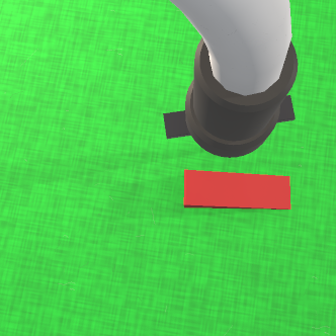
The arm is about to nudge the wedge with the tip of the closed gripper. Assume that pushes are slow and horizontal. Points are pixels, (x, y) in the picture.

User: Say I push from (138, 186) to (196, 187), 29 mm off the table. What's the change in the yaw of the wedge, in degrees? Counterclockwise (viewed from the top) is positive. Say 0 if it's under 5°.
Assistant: 0
